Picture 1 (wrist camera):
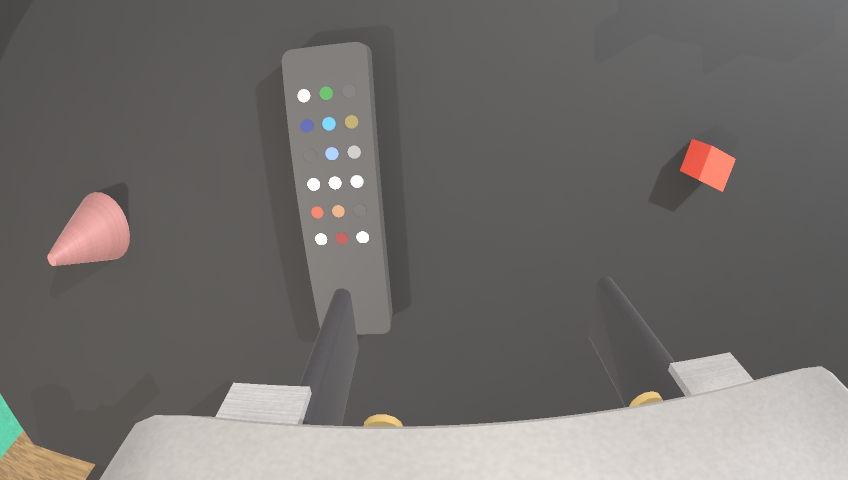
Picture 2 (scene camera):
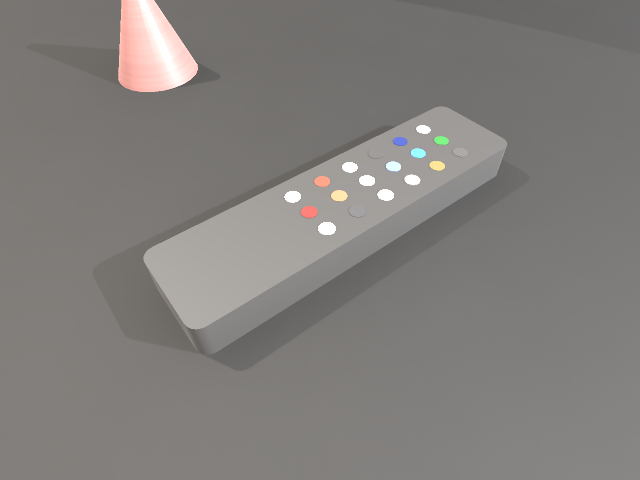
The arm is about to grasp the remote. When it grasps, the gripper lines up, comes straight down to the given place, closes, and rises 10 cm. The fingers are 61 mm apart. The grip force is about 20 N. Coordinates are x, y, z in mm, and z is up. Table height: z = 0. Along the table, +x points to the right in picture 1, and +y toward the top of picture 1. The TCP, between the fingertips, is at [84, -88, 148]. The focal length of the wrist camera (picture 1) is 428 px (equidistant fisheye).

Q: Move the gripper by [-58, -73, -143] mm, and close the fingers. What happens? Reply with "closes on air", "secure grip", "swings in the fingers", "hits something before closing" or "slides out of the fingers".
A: secure grip

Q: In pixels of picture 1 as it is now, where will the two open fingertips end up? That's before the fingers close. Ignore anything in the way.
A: [306, 292] and [401, 290]

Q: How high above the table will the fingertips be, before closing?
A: 4 mm
